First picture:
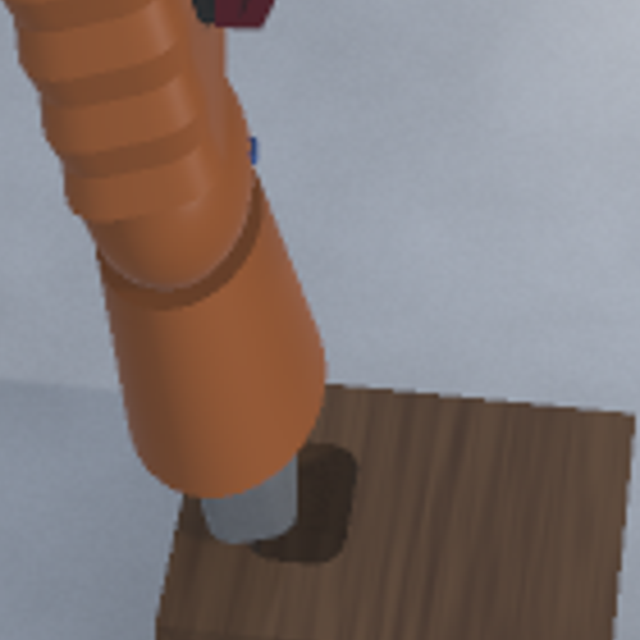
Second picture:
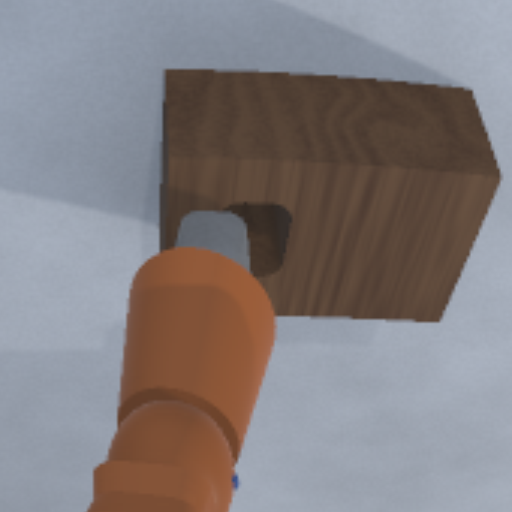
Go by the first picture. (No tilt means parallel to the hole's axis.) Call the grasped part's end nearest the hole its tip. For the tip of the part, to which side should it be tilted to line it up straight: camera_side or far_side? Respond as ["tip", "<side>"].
["tip", "far_side"]

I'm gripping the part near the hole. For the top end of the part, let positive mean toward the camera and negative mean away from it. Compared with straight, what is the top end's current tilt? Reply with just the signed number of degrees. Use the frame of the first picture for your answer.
-2

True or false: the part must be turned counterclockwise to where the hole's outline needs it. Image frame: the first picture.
False

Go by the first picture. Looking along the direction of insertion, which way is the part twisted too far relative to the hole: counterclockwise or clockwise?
counterclockwise

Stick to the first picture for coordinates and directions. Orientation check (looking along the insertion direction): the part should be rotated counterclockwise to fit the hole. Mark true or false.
False

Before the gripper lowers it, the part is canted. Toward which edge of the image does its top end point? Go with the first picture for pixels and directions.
Left

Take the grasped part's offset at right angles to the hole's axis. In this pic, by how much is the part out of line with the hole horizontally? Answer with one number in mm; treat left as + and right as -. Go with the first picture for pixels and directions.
+5 mm
